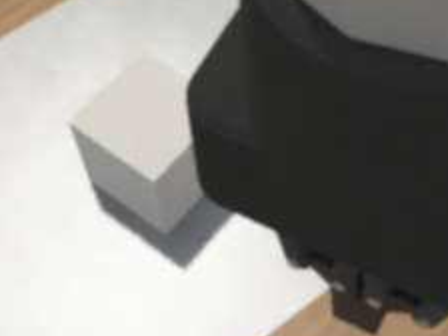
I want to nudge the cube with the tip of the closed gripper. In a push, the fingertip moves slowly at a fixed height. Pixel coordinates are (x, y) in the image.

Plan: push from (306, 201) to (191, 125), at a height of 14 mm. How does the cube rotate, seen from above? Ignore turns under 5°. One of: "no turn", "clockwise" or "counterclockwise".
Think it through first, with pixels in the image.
In the image, it goes mostly left.
The center of mass is at (154, 142). Projected to the push's height, it's at (157, 156).
The push's line passes above the center of mass.
Pushing left, above the center of mass, turns it counterclockwise.
Answer: counterclockwise
